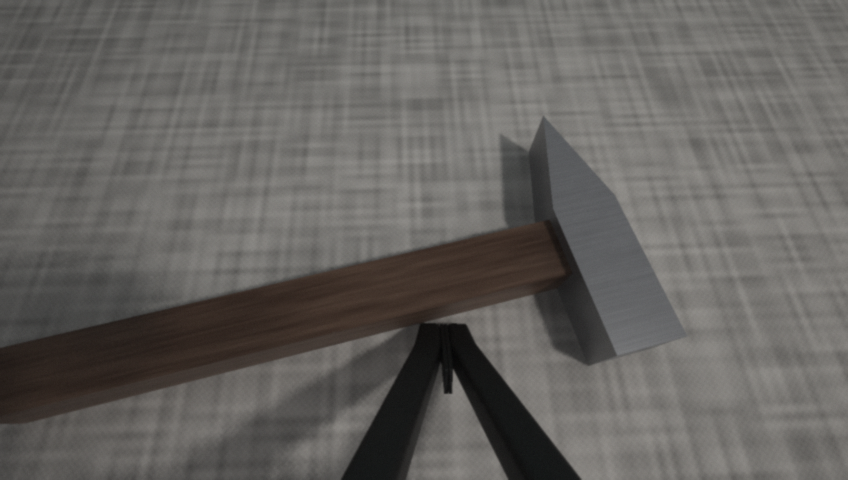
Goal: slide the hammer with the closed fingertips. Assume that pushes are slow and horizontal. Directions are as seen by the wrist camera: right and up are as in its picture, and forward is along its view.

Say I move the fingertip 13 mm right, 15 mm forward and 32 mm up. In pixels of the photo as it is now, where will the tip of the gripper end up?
(470, 257)

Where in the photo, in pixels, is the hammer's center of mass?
(554, 260)

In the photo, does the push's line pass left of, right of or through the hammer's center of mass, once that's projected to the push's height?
Left of it

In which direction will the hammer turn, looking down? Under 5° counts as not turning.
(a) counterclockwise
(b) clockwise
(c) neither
b
